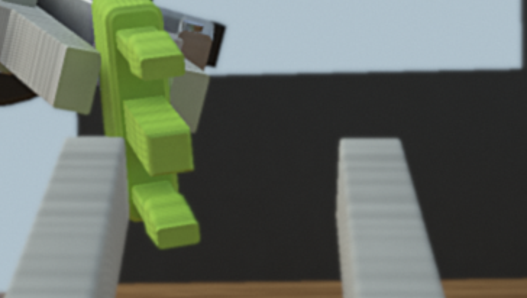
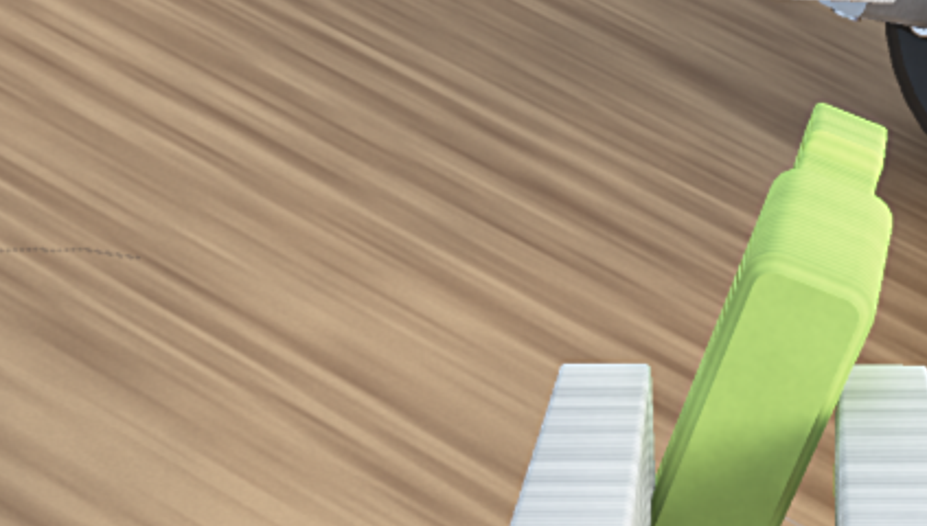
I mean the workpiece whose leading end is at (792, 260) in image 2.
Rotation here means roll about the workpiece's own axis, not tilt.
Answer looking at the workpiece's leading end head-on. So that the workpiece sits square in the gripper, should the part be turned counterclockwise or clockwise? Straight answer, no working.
Clockwise

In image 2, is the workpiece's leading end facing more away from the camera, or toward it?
Away
